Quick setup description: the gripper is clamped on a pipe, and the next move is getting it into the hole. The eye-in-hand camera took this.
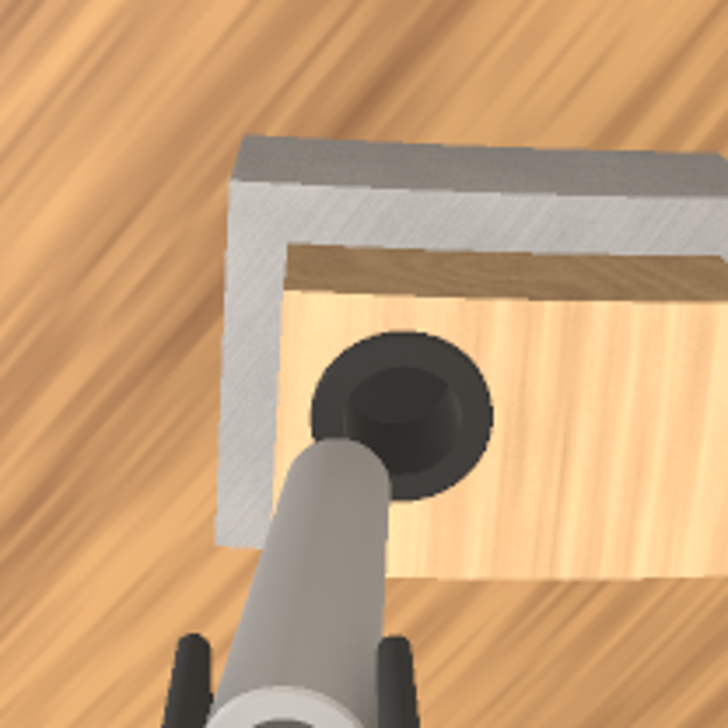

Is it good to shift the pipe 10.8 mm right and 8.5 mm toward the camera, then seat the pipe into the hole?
No. Swing the pipe's back end 3° right and 8° away from the camera, pivoting on its tip. Then make that move, and slide it straight in.
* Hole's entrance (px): (402, 421)
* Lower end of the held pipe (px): (337, 488)
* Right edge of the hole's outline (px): (461, 416)
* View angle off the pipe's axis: 16°
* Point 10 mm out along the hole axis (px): (405, 445)
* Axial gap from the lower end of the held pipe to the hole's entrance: 5.0 mm
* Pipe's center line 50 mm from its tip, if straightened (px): (340, 649)
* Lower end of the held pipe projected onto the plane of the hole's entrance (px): (337, 475)
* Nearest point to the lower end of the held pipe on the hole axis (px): (403, 433)
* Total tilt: 9°
